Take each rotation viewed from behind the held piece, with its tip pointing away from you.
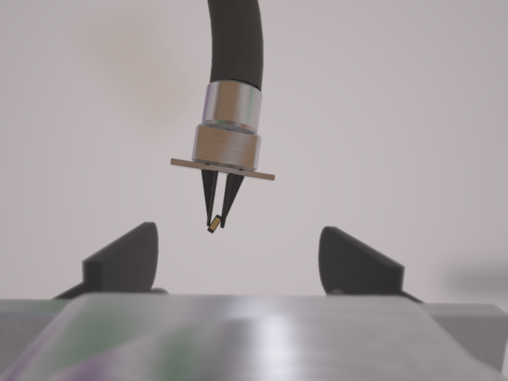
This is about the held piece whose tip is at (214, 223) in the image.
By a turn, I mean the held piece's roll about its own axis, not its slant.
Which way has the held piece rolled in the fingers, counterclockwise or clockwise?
Counterclockwise
